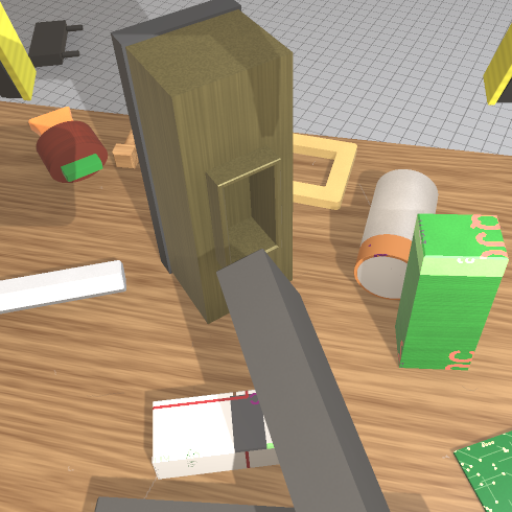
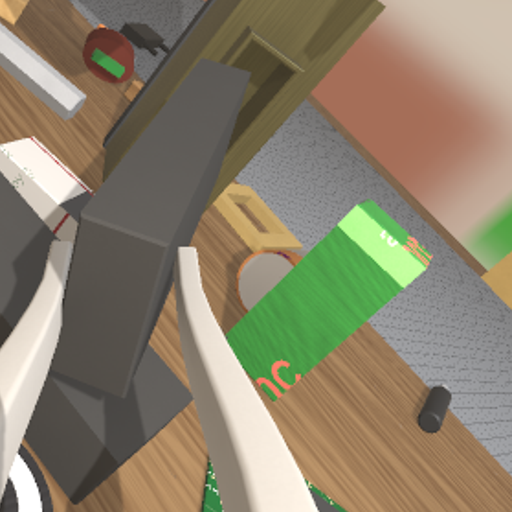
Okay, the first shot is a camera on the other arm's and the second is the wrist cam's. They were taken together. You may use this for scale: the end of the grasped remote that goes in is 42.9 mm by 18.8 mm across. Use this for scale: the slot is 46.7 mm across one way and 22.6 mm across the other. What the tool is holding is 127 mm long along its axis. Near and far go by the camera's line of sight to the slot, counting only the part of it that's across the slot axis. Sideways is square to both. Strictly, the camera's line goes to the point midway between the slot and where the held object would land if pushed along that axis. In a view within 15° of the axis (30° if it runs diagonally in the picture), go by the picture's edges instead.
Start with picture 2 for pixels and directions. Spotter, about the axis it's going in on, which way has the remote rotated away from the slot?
Counterclockwise
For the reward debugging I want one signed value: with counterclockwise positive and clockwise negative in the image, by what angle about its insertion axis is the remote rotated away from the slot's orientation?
23.0°
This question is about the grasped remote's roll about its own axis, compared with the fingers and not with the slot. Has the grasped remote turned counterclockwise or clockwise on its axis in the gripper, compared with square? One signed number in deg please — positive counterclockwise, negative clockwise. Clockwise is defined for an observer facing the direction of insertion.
-9.9
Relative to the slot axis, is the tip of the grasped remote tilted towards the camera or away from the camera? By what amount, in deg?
7.5 deg away
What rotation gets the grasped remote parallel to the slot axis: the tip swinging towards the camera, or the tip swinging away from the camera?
Towards
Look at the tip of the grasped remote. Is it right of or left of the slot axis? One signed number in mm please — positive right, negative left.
-11
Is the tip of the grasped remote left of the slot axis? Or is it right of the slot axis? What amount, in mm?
11 mm left
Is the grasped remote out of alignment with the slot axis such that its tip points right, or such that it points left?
Right
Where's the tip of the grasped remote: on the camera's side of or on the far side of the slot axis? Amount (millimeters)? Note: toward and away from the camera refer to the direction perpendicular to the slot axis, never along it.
7 mm to the camera's side
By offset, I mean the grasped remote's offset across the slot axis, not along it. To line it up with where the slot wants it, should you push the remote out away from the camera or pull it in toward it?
Push out
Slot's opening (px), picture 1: (253, 219)
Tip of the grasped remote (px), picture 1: (260, 282)
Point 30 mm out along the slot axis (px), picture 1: (294, 267)
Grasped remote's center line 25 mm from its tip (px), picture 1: (281, 339)
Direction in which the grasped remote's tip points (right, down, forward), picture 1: [-0.31, -0.75, 0.58]
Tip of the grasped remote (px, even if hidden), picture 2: (210, 118)
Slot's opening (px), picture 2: (236, 102)
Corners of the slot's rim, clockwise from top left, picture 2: (252, 41), (295, 73), (222, 158), (180, 130)
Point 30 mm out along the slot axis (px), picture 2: (246, 130)
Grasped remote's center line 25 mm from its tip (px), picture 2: (197, 141)
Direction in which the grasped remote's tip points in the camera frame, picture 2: [0.30, -0.43, 0.85]
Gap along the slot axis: 26 mm
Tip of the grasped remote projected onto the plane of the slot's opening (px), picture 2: (205, 95)
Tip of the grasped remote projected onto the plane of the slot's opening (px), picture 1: (226, 240)
